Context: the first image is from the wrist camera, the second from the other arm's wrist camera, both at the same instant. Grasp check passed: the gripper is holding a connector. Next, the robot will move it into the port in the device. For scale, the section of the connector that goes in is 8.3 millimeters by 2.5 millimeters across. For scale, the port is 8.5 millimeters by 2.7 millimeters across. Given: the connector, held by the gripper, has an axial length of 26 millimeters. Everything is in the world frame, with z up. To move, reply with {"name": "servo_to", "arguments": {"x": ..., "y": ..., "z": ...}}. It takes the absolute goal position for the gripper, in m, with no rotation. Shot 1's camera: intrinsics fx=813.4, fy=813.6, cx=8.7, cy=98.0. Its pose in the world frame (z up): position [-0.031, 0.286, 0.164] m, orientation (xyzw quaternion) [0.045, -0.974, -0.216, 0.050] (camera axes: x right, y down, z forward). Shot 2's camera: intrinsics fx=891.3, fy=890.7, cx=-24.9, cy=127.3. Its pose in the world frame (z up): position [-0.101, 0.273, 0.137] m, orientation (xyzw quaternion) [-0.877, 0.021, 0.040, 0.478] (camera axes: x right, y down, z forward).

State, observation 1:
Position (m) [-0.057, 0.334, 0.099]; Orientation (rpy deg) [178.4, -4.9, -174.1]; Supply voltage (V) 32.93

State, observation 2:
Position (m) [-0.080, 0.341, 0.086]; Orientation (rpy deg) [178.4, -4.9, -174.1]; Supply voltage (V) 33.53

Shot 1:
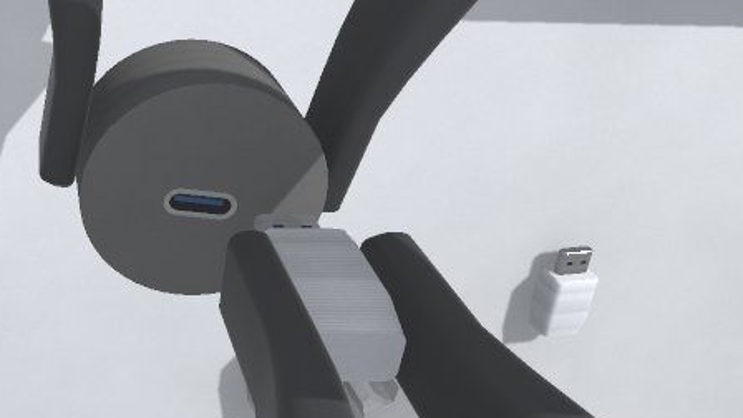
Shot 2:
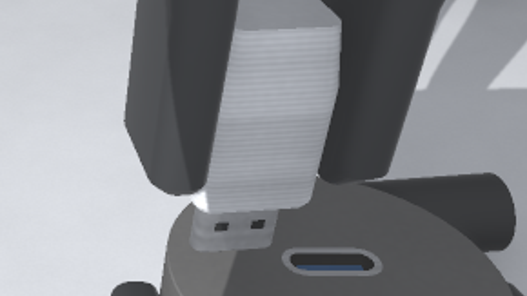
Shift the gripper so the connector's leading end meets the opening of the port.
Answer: {"name": "servo_to", "arguments": {"x": -0.069, "y": 0.341, "z": 0.083}}
